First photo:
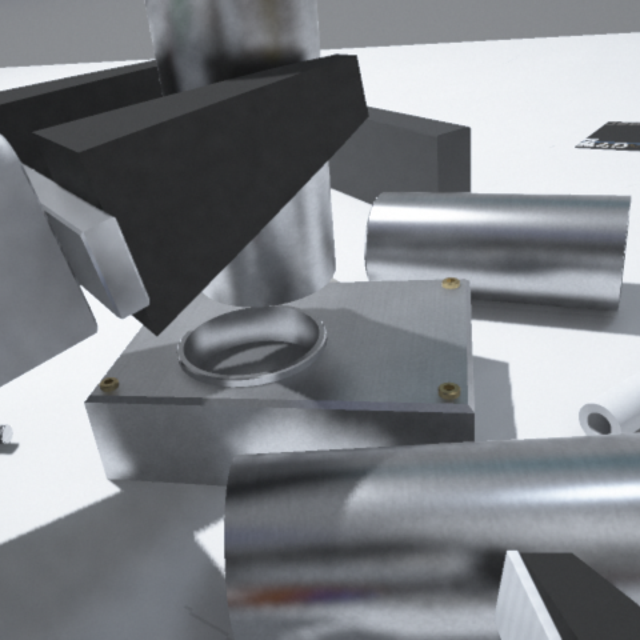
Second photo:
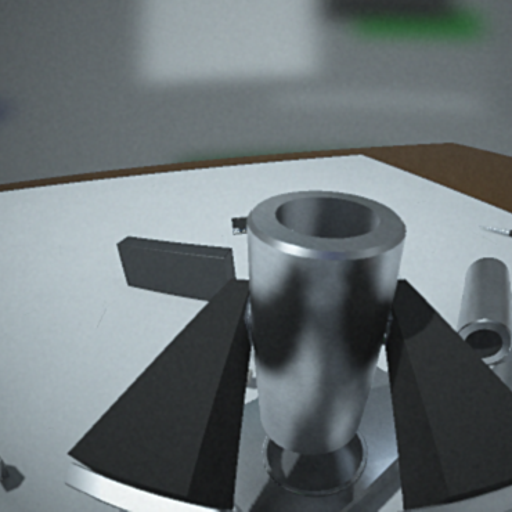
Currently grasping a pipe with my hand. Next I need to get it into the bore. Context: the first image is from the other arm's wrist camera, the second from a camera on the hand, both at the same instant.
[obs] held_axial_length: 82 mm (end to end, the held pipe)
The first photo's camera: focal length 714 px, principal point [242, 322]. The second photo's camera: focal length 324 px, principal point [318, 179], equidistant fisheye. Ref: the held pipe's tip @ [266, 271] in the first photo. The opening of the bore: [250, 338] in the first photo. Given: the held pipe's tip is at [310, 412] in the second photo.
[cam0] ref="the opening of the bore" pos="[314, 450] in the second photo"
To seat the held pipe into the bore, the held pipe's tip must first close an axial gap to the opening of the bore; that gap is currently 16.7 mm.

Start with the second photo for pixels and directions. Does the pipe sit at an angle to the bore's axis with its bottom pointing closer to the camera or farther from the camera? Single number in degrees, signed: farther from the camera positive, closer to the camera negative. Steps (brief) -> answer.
If it were straight, the pipe would be seen about 34° from end-on
It's seen about 32° from end-on
Its tail end leans 34 - 32 = 2° closer to the camera, so its bottom points farther from the camera
Answer: 2
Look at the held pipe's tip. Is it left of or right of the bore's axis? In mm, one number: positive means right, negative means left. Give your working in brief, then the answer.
Bottom at [310, 412], bore at [314, 450]
Gap along the axis ≈ 16.7 mm
Pushed straight in, it lands at [311, 433]
Its miss has a component of 2.3 px left
Scale that way ≈ 2.52 px/mm
Offset = 2.3 / 2.52 = 0.9 mm
Answer: -0.9
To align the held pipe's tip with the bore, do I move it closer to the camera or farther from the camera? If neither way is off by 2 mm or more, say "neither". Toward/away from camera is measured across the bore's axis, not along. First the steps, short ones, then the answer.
The second photo: bottom at [310, 412], bore at [314, 450]
The first photo: bottom at [266, 271], bore at [250, 338]
Let g be the gap along the axis, d the offset away from the second photo's camera, and s the offset to the right in the second photo
s ≈ -0.9 mm
In the second photo it looks 15.3 mm out along the axis: 0.45 g + 0.89 d + 0.01 s = 15.3
In the first photo it looks 17.1 mm out along the axis: 0.88 g + 0.24 d - 0.41 s = 17.1
Solving: g = 16.6 mm, d = 8.8 mm
Answer: Closer
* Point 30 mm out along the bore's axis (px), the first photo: [234, 236]
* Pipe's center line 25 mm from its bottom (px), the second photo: [314, 374]
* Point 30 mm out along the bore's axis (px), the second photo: [313, 412]
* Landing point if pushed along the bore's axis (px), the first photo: [274, 325]
